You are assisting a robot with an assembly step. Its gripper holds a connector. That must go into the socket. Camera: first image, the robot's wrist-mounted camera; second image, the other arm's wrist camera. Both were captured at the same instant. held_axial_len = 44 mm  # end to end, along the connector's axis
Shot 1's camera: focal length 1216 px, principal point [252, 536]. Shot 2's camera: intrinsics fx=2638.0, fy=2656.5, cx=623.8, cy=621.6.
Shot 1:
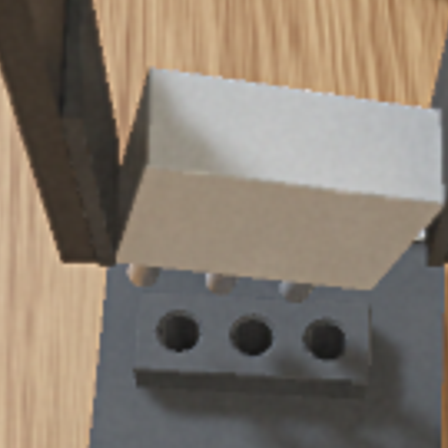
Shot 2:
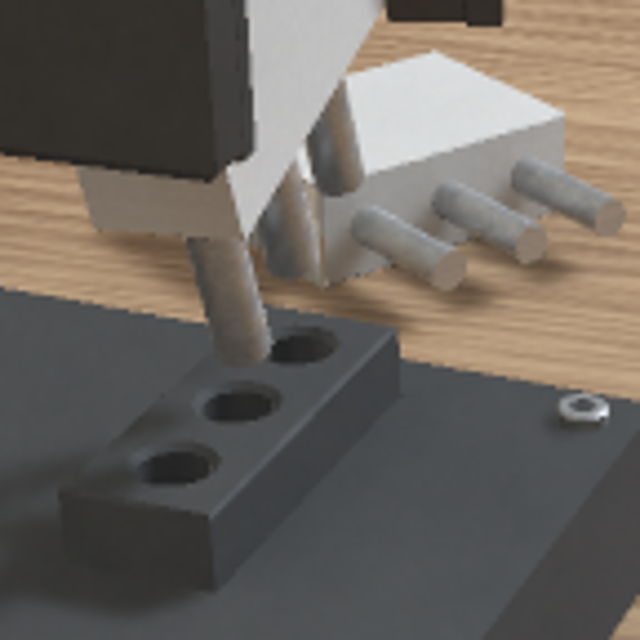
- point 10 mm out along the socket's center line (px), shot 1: [253, 309]
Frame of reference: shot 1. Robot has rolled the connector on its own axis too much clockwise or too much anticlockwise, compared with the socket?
anticlockwise
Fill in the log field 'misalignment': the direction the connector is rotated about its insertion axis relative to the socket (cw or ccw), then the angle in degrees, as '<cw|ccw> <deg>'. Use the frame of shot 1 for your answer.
ccw 4
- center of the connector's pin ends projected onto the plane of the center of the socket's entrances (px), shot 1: [221, 313]
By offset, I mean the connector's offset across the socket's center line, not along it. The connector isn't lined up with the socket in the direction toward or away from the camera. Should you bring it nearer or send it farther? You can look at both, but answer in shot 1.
Nearer
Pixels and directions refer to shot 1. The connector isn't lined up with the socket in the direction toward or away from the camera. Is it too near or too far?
Too far
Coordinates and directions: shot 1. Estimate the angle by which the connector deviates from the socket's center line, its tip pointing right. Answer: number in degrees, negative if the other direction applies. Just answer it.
-14
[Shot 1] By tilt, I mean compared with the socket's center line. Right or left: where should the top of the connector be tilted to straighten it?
left
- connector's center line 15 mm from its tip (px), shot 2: [258, 118]
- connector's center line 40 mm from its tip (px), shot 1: [290, 153]
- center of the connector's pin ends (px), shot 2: [294, 262]
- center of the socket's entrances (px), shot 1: [253, 336]
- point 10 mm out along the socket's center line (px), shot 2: [229, 298]
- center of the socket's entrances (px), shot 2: [237, 401]
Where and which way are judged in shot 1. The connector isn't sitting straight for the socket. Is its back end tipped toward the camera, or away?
Toward
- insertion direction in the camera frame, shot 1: [0.00, 0.26, 0.97]
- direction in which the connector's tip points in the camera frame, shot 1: [-0.24, 0.20, 0.95]
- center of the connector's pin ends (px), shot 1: [220, 281]
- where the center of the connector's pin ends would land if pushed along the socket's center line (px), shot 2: [301, 382]
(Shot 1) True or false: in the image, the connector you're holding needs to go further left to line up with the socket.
False
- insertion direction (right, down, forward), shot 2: [-0.01, 0.85, 0.53]
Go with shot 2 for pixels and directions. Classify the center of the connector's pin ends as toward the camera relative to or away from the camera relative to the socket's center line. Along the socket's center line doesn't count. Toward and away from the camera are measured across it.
away
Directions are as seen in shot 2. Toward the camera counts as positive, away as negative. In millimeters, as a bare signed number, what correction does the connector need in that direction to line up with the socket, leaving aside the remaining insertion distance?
3
